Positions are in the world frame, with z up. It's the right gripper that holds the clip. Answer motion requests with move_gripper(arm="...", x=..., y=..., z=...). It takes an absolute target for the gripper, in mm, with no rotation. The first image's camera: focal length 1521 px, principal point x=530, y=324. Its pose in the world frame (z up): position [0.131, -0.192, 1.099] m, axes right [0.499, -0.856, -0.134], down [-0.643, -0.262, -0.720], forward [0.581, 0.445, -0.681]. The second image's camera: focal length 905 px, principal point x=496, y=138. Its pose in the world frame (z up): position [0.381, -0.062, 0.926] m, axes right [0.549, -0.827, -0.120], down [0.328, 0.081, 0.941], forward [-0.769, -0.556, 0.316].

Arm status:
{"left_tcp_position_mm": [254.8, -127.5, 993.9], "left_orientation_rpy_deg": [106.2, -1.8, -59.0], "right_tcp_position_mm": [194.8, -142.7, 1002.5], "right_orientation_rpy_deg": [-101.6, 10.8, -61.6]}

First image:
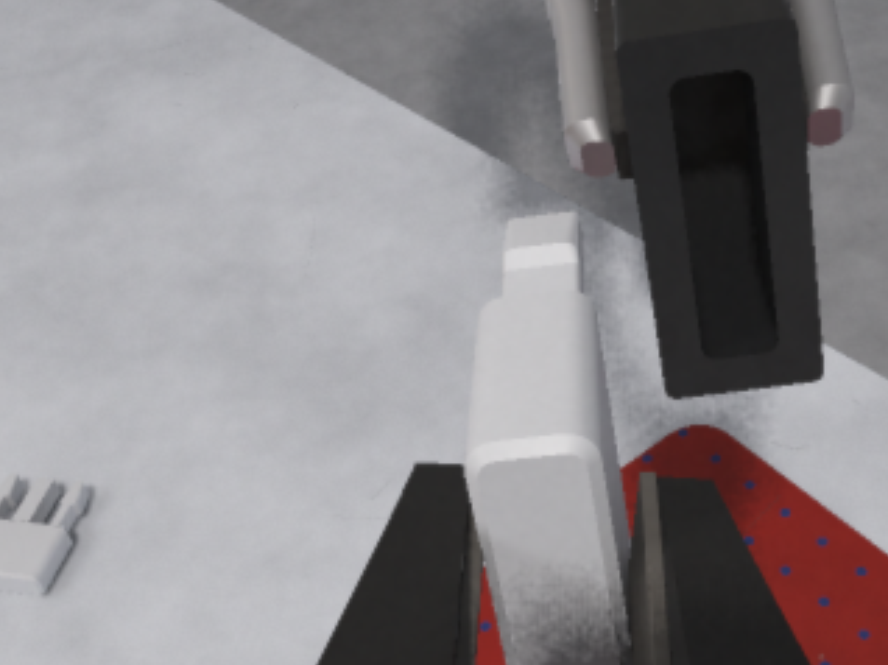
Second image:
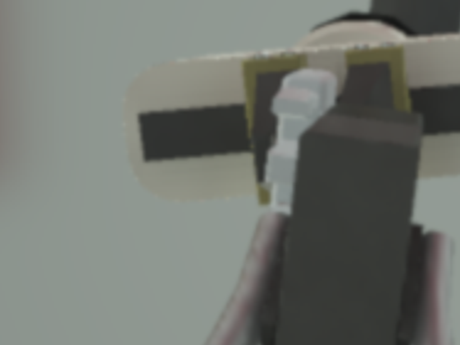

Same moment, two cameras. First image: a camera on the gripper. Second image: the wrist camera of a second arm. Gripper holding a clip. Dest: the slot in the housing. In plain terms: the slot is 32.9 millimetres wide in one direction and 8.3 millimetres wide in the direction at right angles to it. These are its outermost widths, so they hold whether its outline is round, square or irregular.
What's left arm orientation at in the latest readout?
[106.2, -1.8, -59.0]
